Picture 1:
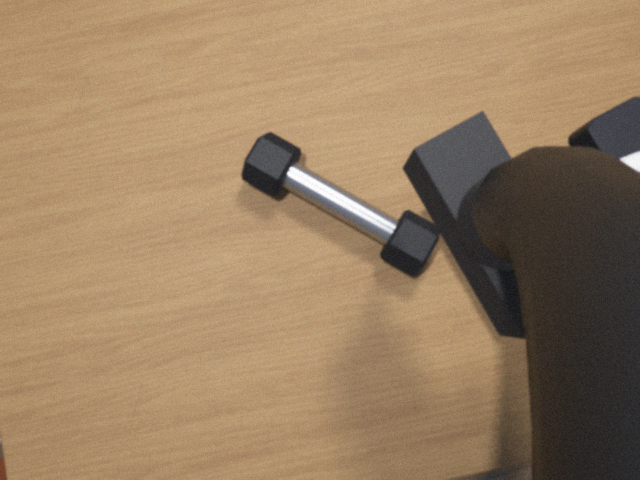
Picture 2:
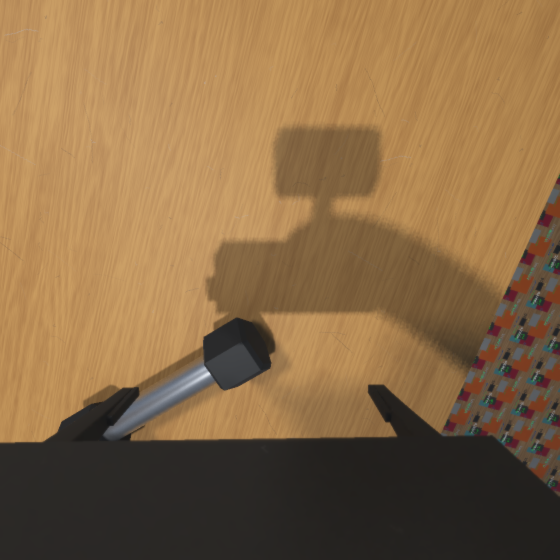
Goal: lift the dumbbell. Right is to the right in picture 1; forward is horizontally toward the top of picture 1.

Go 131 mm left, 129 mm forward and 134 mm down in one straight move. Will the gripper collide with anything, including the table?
Yes.
